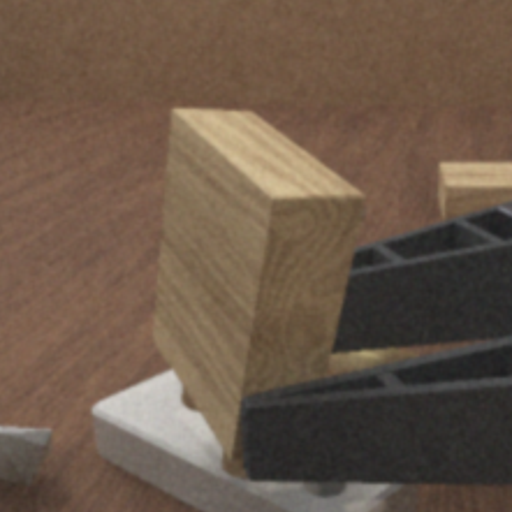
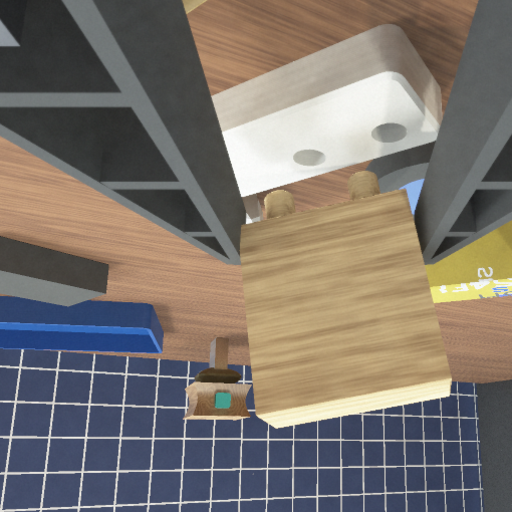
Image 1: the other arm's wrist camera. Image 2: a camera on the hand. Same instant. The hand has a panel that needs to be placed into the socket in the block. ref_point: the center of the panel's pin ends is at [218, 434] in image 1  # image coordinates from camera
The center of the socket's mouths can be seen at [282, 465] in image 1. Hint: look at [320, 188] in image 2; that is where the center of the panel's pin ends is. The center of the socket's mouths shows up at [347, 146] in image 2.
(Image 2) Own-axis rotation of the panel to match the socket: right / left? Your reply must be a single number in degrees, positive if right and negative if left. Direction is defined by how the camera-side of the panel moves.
-21.8

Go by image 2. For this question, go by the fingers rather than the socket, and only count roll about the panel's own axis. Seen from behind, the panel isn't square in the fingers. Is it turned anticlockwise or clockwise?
anticlockwise

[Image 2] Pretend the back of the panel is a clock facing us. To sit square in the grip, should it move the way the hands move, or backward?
It should move the way the hands move, 9.9°.

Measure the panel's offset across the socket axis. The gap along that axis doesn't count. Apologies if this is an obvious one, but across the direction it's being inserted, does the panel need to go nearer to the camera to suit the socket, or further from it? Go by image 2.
nearer

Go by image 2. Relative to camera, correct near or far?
Near

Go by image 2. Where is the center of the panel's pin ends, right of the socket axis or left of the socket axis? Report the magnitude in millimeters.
8 mm left

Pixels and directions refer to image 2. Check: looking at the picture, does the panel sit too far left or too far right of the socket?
Too far left

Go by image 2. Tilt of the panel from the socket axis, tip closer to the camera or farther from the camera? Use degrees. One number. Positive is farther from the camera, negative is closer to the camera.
8.6

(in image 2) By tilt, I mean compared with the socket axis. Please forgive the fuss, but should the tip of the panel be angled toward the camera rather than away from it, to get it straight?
Yes

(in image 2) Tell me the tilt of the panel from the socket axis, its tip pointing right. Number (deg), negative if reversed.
-8.5

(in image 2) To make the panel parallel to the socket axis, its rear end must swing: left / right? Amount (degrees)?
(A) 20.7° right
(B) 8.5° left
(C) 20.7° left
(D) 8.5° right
B
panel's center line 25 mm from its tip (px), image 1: [233, 336]
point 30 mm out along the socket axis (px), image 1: [278, 342]
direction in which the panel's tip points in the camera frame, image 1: [-0.17, 0.83, 0.54]
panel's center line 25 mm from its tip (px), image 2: [333, 264]
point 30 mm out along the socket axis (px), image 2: [348, 250]
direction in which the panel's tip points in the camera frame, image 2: [-0.15, -0.91, 0.38]
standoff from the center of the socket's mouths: 6 mm
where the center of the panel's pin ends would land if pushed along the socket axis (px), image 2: [320, 168]
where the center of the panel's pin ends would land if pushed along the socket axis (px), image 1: [220, 458]
